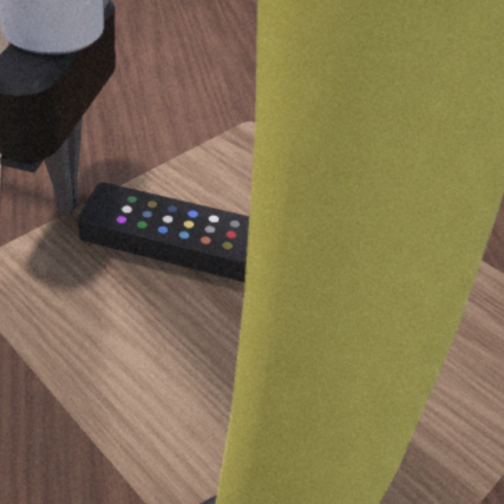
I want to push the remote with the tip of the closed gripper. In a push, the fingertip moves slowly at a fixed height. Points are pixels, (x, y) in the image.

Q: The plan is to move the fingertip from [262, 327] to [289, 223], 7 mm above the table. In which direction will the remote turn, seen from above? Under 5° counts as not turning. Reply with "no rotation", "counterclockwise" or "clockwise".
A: counterclockwise

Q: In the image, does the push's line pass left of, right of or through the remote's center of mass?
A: Right of it

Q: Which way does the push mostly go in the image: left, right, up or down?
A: up
